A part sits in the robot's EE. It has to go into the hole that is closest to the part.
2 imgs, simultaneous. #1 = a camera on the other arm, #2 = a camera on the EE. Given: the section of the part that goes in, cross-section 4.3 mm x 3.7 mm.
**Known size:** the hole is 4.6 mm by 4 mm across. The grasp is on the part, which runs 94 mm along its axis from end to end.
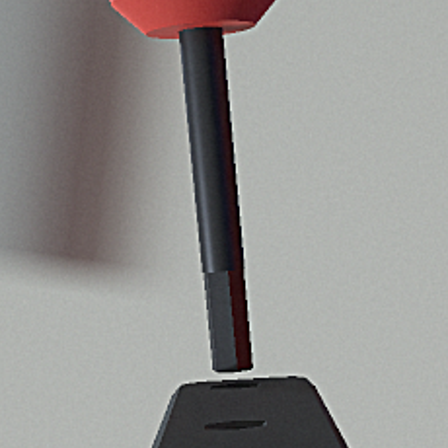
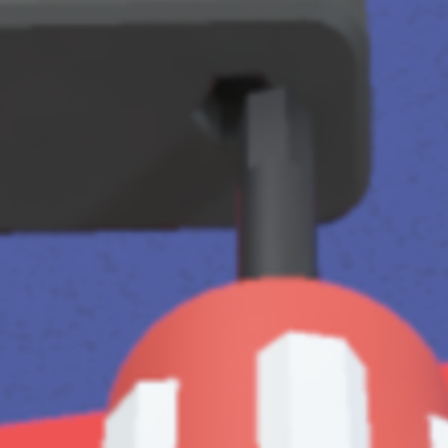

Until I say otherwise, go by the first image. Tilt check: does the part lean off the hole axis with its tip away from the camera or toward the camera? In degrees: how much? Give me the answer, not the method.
away, 0.1 degrees
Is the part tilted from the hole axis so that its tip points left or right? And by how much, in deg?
right, 1.7 degrees
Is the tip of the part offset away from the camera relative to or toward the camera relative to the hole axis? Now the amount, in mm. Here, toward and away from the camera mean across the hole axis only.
away, 2.0 mm
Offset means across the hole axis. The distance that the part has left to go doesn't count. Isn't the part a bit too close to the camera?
No
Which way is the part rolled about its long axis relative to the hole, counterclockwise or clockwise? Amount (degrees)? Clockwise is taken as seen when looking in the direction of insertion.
counterclockwise, 12.0 degrees
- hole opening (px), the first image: (235, 386)
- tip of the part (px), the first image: (233, 371)
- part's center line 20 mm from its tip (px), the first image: (213, 168)
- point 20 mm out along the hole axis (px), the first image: (222, 180)
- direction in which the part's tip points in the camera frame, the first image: [0.09, 0.98, 0.17]
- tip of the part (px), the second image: (274, 118)
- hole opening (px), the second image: (239, 111)
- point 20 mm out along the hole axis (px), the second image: (240, 280)
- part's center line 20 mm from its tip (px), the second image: (277, 279)
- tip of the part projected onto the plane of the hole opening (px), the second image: (274, 108)
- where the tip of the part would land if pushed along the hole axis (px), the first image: (233, 384)
